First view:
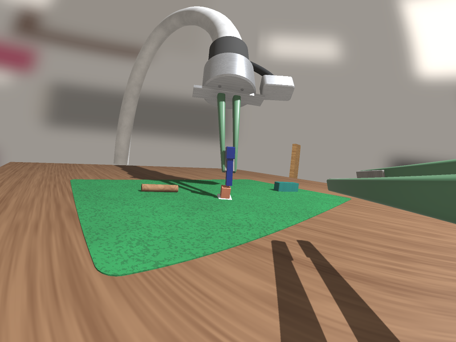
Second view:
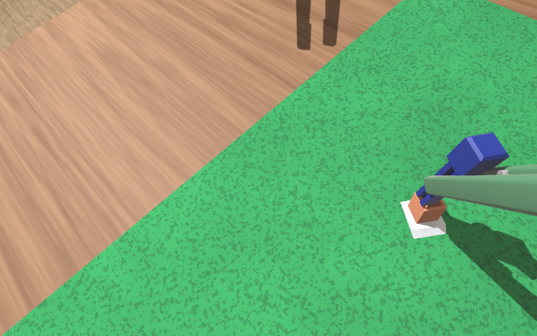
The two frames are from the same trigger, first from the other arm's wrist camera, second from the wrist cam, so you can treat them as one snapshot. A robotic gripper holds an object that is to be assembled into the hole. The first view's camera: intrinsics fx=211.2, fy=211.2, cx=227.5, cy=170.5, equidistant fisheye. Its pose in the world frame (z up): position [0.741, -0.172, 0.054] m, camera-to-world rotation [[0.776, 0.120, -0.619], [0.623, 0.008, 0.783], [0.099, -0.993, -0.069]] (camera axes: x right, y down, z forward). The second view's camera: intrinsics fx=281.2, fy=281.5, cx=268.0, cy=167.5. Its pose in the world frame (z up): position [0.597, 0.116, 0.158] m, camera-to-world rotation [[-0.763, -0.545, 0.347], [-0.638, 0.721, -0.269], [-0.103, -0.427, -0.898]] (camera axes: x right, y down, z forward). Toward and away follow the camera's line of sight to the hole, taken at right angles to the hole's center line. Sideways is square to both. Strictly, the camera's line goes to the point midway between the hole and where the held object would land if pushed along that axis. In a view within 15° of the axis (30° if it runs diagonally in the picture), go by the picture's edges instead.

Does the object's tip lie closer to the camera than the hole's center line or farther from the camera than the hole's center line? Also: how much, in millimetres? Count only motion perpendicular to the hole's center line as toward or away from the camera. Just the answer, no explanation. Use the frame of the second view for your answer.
closer, 2.2 mm

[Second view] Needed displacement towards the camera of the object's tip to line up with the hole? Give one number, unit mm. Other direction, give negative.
-2.2

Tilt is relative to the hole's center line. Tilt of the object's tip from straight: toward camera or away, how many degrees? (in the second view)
Away, 4°

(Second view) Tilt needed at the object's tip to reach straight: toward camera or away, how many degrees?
Toward, 4°

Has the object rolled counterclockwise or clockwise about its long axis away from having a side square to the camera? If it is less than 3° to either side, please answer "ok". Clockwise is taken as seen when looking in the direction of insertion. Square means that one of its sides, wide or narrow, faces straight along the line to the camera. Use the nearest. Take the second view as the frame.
clockwise
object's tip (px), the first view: (228, 185)
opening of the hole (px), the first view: (226, 186)
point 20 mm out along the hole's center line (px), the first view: (228, 171)
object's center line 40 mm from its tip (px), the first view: (230, 153)
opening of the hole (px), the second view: (430, 199)
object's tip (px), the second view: (425, 198)
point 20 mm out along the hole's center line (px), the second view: (445, 176)
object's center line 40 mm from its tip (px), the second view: (473, 158)
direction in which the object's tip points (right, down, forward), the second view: [0.05, 0.47, 0.88]
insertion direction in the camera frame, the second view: [0.13, 0.60, 0.79]
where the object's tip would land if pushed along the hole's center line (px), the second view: (424, 200)
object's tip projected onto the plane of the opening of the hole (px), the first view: (228, 186)
